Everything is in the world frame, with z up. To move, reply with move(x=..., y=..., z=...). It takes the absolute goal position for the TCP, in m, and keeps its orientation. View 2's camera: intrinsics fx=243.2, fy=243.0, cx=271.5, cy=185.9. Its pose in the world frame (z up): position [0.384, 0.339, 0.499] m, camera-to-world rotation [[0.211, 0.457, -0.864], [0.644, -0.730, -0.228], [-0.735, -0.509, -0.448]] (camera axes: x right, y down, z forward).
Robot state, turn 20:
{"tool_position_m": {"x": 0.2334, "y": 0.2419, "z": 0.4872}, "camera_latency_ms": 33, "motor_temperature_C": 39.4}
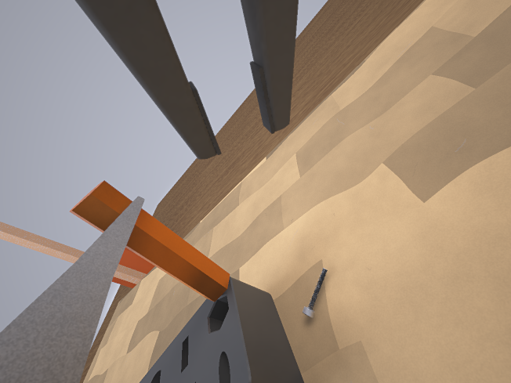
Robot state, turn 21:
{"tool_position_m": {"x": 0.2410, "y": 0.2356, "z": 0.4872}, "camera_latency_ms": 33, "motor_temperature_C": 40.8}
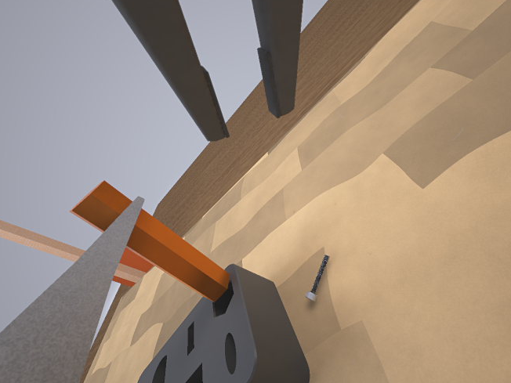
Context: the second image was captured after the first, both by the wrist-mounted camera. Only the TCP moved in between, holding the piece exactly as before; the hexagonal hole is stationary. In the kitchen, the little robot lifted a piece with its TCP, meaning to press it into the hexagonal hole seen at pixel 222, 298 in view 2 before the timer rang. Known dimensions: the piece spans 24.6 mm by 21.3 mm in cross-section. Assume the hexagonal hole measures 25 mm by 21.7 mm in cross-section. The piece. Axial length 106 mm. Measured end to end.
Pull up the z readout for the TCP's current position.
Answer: 0.4872
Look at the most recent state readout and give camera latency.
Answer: 33 ms
